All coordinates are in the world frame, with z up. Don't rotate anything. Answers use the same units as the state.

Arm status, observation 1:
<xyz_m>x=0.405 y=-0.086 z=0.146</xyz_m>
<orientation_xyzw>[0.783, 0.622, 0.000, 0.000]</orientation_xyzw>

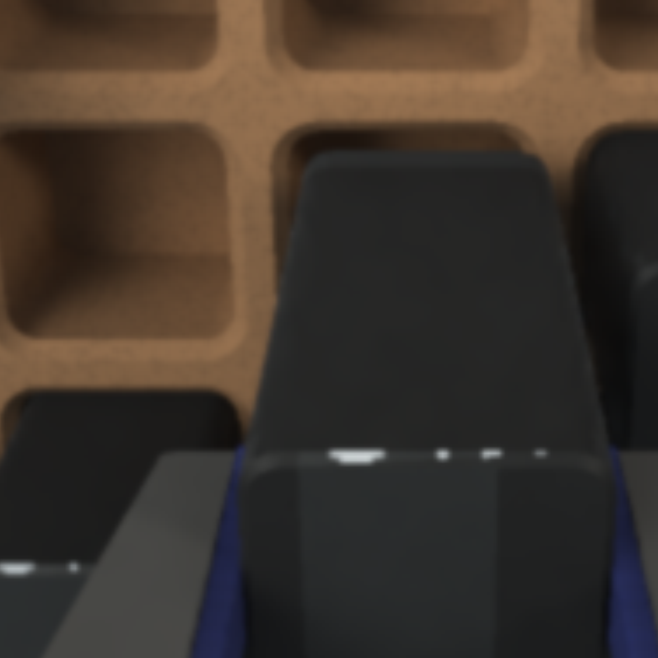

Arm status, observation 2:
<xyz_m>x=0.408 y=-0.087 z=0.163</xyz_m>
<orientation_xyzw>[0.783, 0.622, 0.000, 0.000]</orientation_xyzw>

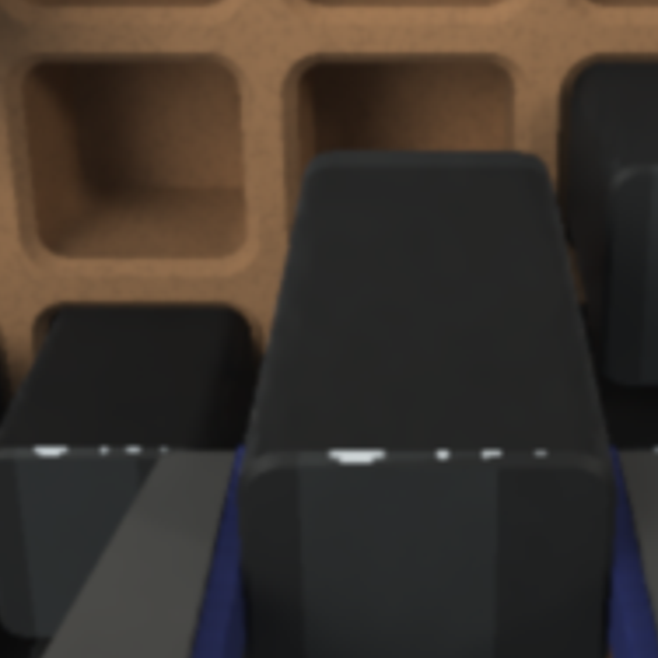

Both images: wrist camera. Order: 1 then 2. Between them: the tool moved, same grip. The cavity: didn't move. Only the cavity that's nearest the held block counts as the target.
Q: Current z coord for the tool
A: 0.163 m

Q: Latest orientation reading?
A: [0.783, 0.622, 0.000, 0.000]
